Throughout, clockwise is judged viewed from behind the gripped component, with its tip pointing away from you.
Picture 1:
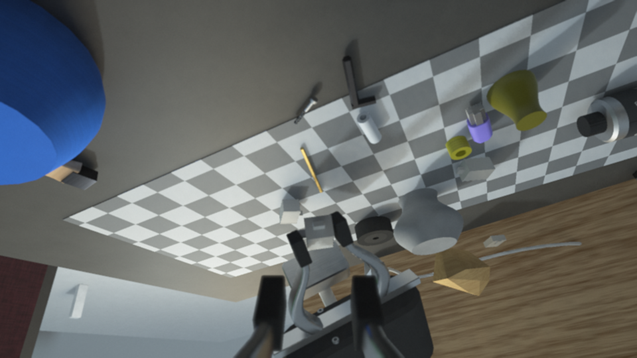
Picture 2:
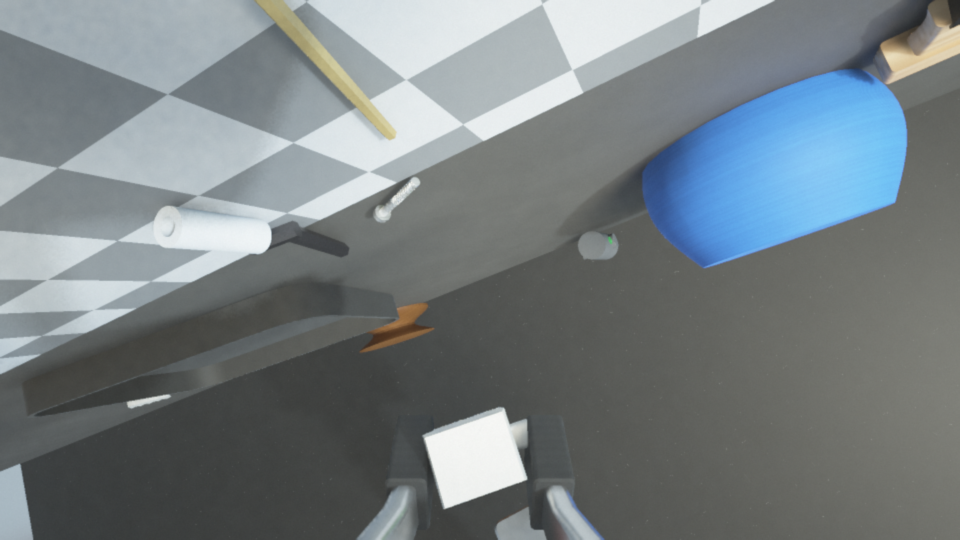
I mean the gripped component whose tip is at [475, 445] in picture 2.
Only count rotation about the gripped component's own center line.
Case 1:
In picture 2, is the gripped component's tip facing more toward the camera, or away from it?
away
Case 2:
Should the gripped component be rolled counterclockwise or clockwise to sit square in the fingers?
clockwise
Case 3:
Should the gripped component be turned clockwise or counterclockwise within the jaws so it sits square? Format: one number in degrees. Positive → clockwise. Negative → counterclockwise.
+18
